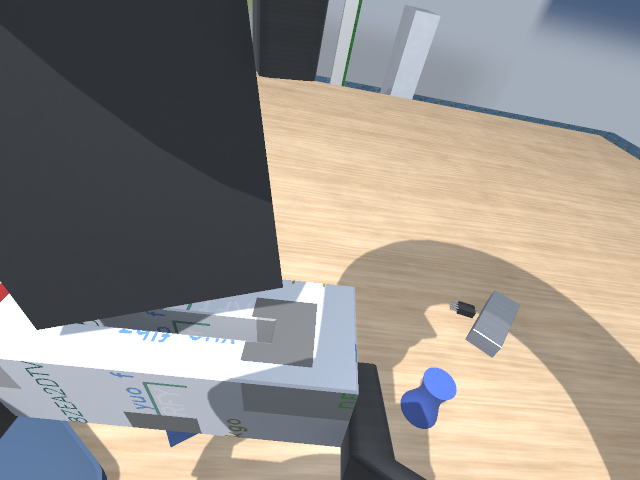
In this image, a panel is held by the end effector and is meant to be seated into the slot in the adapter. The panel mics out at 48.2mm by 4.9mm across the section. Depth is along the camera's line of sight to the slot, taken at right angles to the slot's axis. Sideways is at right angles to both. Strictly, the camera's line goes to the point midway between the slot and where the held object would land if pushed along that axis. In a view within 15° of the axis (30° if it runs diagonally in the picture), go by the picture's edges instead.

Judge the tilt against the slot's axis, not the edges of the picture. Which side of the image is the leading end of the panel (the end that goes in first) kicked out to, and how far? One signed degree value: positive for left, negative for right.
-4°
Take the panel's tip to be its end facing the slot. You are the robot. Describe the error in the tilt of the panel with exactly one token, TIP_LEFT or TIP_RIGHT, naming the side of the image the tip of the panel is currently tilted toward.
TIP_RIGHT
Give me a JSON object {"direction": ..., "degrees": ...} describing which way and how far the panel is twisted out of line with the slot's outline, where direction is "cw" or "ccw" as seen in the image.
{"direction": "ccw", "degrees": 16}
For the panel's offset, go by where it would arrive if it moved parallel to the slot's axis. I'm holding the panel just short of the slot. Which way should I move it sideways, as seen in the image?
Left.
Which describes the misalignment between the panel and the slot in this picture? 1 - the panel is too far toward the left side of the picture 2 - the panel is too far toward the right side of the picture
2
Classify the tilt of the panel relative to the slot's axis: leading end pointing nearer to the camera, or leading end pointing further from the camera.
nearer
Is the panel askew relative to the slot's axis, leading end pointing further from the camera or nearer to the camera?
nearer
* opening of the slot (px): (162, 319)
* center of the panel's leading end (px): (168, 300)
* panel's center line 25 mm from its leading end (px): (127, 193)
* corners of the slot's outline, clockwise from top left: (60, 298), (274, 320), (270, 342), (42, 319)
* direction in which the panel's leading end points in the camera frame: [0.03, 0.82, 0.56]
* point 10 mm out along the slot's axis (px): (152, 289)
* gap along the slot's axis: 6.6 mm
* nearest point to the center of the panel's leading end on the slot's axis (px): (156, 300)
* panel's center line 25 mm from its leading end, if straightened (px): (139, 200)
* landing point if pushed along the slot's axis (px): (174, 319)
